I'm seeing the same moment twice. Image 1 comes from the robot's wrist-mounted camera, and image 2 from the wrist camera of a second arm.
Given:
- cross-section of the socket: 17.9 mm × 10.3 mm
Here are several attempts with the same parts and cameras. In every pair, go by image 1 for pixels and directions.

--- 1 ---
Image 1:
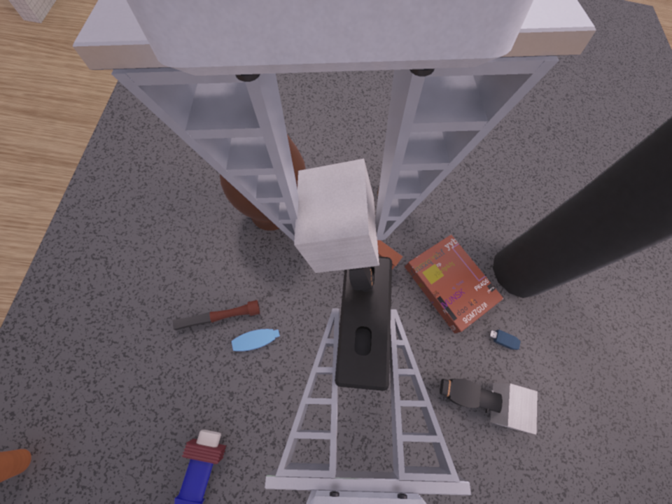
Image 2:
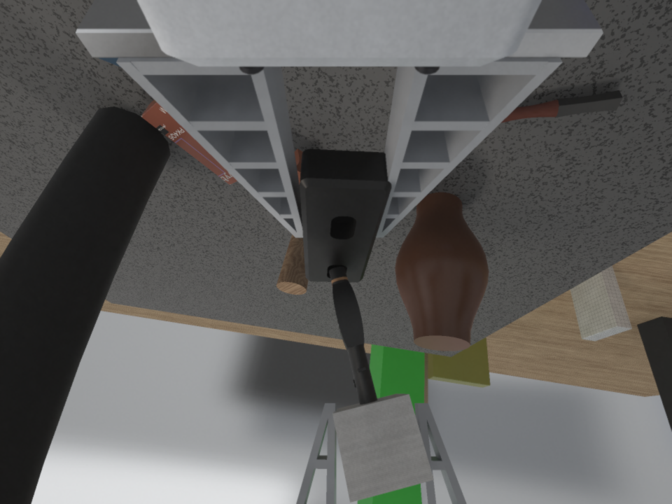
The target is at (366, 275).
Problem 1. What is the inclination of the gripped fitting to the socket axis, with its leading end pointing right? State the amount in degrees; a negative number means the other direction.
13
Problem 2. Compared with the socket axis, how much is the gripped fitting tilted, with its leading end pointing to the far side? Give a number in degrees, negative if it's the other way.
-2
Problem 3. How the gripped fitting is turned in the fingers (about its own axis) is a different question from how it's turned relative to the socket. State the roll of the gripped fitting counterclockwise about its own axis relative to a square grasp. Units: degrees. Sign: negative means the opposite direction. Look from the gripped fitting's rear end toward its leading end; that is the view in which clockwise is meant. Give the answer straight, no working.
-1
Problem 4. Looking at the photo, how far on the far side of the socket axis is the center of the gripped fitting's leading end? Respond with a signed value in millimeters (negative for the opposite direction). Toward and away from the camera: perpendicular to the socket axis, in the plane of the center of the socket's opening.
-5
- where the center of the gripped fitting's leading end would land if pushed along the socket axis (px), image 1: (366, 282)
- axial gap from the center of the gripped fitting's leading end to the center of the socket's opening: 2 mm

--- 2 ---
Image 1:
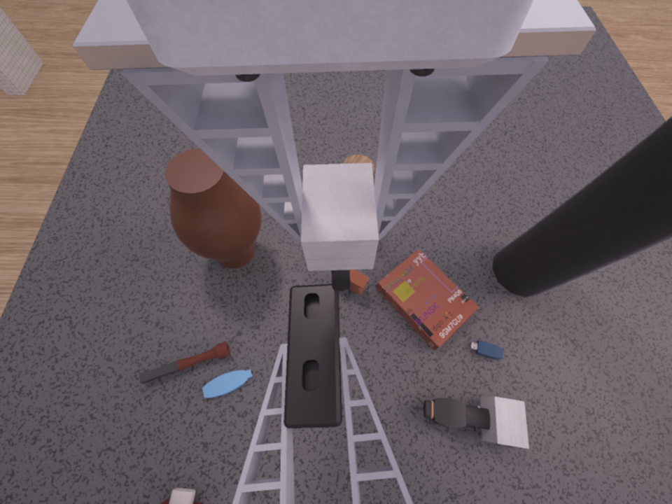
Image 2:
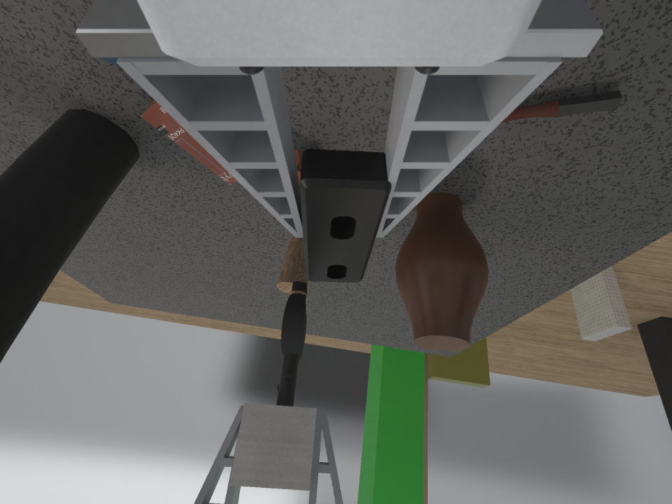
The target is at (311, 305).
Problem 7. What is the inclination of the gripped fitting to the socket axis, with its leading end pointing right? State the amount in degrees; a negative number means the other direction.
-3
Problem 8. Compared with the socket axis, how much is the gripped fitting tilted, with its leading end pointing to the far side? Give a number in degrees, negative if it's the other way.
1
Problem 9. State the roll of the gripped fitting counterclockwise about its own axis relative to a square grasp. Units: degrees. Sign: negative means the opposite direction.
0
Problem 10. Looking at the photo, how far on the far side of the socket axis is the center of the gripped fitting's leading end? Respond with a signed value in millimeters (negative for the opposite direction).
9
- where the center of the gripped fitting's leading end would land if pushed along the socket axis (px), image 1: (341, 281)
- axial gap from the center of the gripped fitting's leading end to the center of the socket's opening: 2 mm
